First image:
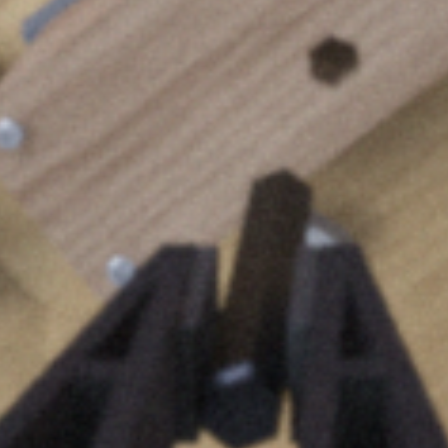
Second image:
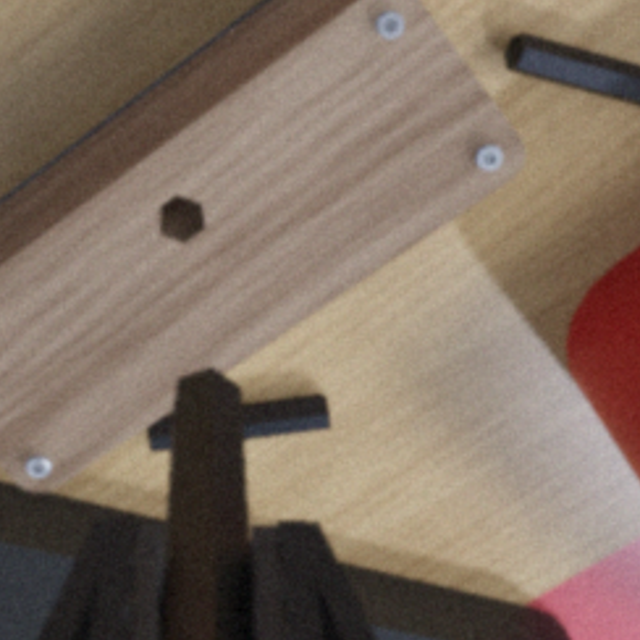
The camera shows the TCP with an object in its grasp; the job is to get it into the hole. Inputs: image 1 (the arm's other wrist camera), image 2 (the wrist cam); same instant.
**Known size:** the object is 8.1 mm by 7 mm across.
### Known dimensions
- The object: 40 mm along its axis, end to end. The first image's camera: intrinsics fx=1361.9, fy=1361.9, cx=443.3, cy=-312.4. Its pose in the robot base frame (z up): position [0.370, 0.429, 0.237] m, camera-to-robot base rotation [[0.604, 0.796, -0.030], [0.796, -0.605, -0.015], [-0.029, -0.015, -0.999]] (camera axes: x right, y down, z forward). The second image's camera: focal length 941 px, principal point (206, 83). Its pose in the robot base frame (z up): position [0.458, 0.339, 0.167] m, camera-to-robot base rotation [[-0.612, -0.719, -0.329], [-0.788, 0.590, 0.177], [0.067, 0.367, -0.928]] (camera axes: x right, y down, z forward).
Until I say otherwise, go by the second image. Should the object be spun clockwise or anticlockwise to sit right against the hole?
anticlockwise
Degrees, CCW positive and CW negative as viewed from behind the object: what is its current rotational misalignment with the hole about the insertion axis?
-17.0°
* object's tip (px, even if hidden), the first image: (280, 199)
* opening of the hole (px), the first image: (334, 62)
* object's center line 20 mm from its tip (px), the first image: (263, 291)
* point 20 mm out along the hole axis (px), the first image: (327, 115)
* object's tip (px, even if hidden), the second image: (206, 395)
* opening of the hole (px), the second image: (180, 219)
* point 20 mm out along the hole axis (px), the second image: (176, 282)
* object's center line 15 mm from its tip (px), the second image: (206, 492)
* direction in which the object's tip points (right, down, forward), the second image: [0.00, -0.29, 0.96]
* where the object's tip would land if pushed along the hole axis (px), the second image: (206, 220)
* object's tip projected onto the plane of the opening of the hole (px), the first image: (306, 61)
